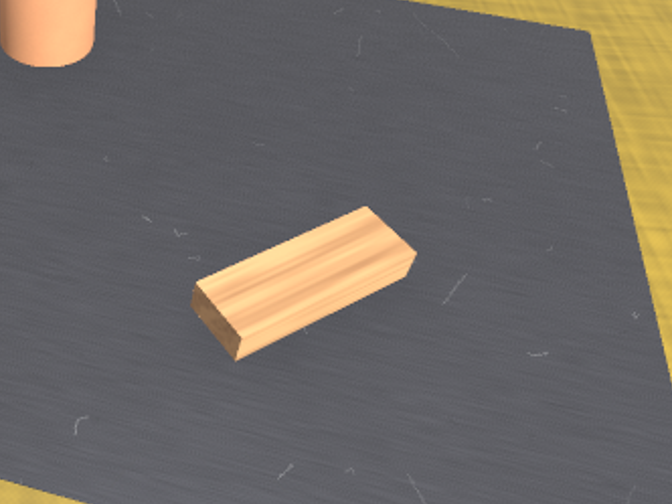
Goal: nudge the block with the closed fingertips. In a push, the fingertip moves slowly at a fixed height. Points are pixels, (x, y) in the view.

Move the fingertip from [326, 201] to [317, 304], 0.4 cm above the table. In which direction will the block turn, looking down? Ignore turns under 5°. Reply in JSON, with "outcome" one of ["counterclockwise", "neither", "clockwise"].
{"outcome": "clockwise"}
